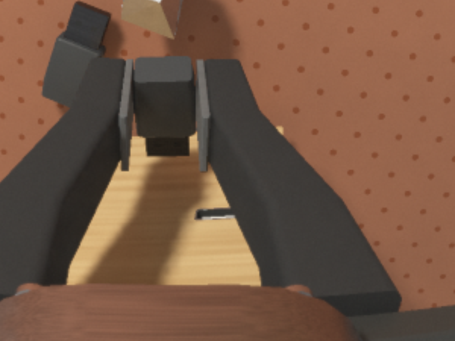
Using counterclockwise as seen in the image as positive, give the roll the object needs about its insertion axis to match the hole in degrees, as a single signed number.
-6.0

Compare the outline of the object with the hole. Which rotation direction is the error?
Counterclockwise

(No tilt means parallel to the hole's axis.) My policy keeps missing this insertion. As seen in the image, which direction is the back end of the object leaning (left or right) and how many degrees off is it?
Right, 3.7 degrees

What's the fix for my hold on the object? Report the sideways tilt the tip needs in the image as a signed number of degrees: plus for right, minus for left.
3.7°

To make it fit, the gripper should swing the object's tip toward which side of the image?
Right

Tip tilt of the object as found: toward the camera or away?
As found, the tip is tilted 28.1° away from the camera.

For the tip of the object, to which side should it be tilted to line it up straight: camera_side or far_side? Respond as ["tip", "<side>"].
["tip", "camera_side"]

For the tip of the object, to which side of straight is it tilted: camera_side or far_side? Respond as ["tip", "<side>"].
["tip", "far_side"]

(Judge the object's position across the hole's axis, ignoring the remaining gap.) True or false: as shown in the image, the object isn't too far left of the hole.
False

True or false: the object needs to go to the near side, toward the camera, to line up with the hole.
True

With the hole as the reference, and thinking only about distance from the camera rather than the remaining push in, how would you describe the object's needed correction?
Closer to the camera

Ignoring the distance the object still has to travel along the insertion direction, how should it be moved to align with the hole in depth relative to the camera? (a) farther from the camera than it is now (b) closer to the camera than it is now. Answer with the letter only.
b
